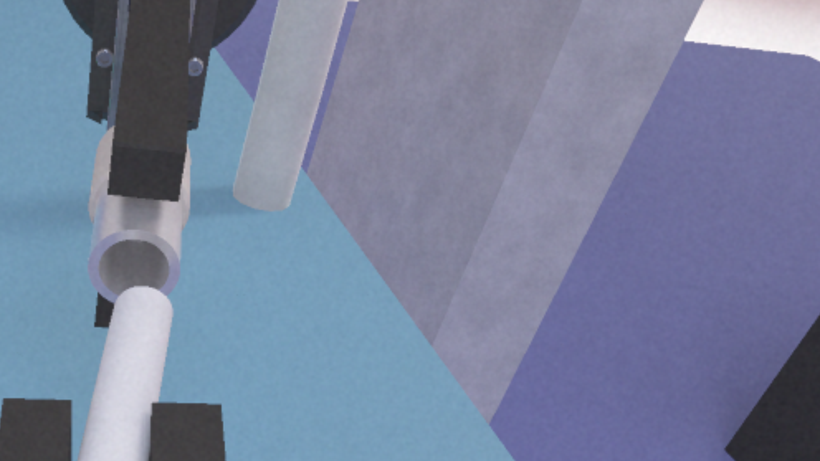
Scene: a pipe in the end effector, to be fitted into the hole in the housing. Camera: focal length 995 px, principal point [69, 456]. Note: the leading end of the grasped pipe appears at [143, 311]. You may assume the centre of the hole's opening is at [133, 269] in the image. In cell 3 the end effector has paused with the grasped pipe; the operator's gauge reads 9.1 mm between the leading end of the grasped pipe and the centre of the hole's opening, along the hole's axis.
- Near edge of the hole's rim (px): [136, 239]
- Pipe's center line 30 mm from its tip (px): [119, 426]
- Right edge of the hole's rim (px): [169, 271]
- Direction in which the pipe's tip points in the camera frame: [0.17, -0.69, 0.71]
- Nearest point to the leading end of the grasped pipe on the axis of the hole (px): [131, 300]
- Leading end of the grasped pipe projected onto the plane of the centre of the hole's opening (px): [145, 280]
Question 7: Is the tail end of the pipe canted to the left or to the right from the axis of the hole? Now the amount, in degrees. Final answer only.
Left, 5°
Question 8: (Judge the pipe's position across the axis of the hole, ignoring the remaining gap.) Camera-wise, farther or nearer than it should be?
Farther
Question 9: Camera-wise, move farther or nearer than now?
Nearer
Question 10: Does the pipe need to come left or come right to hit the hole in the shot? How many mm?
Left, 2.2 mm
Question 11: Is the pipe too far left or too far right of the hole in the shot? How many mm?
Right, 2.2 mm
